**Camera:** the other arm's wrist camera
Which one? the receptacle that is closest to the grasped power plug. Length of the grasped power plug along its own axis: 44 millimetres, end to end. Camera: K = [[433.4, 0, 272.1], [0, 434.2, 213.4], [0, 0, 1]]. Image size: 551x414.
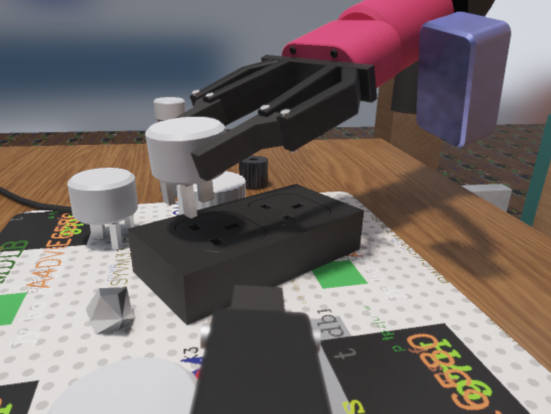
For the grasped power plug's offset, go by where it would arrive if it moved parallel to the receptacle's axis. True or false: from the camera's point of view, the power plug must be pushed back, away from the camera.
False

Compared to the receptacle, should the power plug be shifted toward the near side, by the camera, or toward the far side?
Toward the near side, 4 mm.

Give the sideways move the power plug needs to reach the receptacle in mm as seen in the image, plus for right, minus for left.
+13 mm

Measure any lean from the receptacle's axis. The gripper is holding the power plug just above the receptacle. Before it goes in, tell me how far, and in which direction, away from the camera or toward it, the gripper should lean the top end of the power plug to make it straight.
2.0 degrees, away from the camera

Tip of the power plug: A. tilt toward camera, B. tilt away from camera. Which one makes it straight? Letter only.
A

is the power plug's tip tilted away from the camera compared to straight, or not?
yes

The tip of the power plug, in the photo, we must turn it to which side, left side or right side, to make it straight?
left

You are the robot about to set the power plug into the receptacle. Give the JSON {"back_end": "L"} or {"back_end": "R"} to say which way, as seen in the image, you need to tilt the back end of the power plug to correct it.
{"back_end": "R"}
